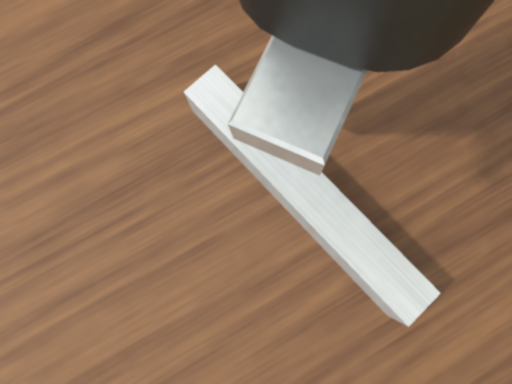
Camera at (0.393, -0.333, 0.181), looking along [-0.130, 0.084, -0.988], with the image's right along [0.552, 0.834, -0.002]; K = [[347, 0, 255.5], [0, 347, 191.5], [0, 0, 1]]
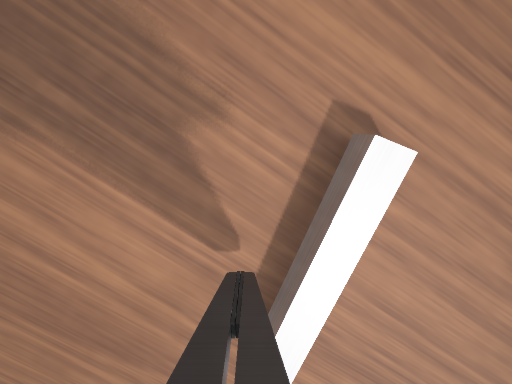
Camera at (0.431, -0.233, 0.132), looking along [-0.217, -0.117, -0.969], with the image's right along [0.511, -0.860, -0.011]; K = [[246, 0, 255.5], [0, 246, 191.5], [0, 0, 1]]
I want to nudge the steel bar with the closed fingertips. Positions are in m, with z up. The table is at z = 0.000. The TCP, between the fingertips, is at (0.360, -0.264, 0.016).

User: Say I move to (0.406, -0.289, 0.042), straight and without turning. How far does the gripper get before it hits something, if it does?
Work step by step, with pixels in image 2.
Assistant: Path of the gripper's tip: (241, 276) to (344, 256)
Height above the table: 0.016 m to 0.042 m
Nothing is in the way.
Answer: All the way

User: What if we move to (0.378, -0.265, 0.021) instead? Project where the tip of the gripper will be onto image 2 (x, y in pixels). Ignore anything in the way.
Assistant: (260, 256)

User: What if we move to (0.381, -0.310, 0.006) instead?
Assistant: (328, 275)

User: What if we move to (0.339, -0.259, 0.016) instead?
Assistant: (213, 301)

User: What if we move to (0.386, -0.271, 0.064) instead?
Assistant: (289, 311)

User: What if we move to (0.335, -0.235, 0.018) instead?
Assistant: (170, 290)

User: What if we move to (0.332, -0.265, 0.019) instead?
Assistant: (216, 318)
